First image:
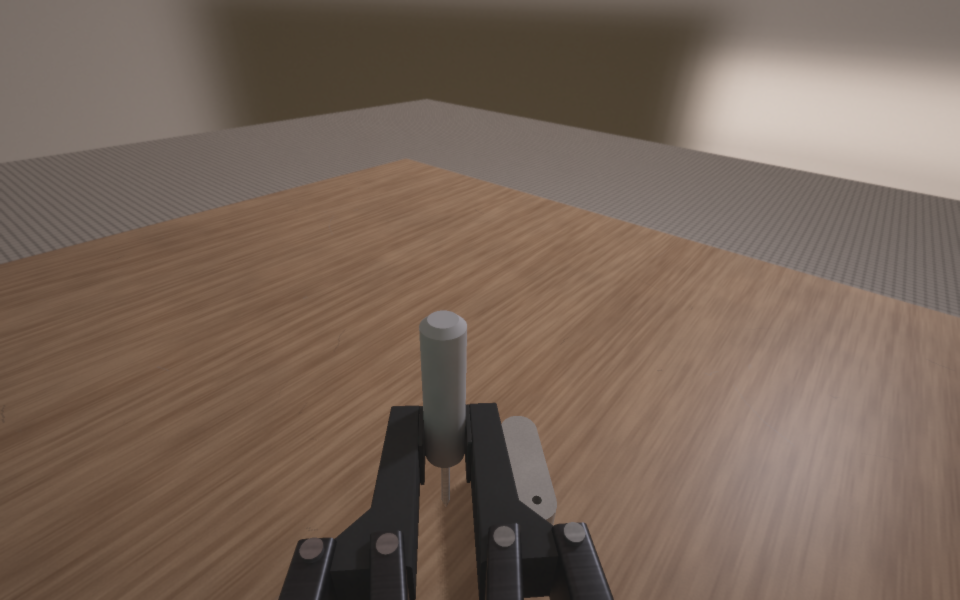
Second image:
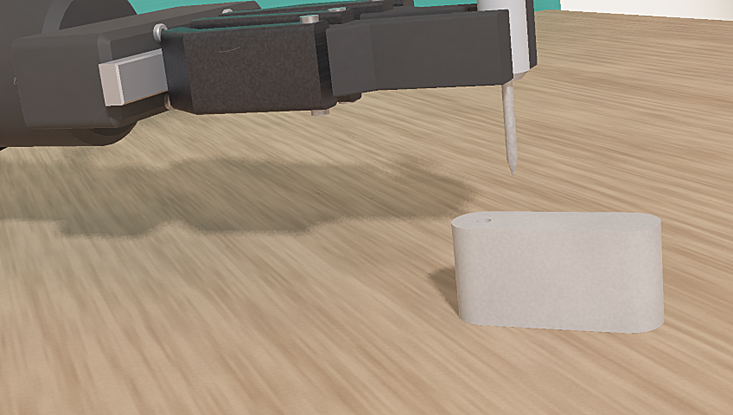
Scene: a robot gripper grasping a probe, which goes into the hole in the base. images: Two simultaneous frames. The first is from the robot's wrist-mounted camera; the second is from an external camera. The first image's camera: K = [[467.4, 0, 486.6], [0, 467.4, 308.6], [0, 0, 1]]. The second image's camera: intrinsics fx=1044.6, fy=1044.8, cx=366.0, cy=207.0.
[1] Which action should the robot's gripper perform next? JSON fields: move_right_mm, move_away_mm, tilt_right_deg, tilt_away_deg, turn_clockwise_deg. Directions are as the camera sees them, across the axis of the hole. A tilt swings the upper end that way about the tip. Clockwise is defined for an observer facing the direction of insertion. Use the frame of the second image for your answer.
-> {"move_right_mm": -7.9, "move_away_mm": -30.2, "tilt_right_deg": 0, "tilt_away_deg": 0, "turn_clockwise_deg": 0}
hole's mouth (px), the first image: (536, 500)
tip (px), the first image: (445, 506)
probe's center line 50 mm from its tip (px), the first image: (444, 394)
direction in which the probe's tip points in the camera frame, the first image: [-0.04, 0.84, 0.54]
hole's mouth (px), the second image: (483, 220)
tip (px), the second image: (513, 175)
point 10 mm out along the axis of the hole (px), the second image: (480, 178)
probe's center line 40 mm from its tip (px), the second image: (502, 18)
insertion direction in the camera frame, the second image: [0.11, 0.96, 0.26]
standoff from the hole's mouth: 2.5 mm
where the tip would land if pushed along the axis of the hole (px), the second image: (514, 185)
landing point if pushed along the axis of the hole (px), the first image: (446, 511)
